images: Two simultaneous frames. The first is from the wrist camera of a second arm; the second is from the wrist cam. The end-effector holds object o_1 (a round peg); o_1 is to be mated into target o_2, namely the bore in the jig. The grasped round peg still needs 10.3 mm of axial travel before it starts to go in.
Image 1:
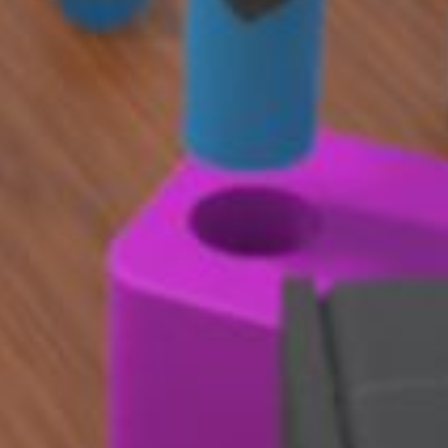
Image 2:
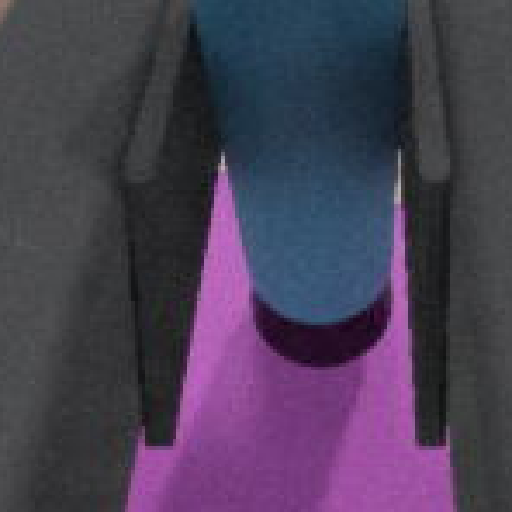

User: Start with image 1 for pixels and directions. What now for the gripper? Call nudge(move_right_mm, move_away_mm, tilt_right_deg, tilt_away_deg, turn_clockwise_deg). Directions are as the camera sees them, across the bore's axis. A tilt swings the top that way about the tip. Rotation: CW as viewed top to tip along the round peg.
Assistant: nudge(1.0, 0.0, 0, 0, 0)
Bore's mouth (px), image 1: (254, 221)
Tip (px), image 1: (248, 138)
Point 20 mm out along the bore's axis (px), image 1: (261, 56)
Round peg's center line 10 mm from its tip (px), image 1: (252, 53)
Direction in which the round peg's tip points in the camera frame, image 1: [0.00, 0.79, 0.61]
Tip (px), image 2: (319, 251)
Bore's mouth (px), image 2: (321, 296)
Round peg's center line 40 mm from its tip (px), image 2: (303, 51)
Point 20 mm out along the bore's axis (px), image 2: (315, 222)
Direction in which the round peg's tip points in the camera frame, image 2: [0.03, 0.49, 0.87]
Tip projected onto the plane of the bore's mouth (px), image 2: (322, 287)
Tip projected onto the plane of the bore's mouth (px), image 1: (245, 220)
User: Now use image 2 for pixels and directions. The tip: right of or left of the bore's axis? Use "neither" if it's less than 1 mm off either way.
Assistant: neither
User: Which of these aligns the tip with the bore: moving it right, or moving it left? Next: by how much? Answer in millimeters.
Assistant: Left, 0.1 mm
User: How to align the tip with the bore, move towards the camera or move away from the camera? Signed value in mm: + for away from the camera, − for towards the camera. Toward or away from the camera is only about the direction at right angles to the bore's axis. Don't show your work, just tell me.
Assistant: -1.0
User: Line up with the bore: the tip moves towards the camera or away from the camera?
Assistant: Towards
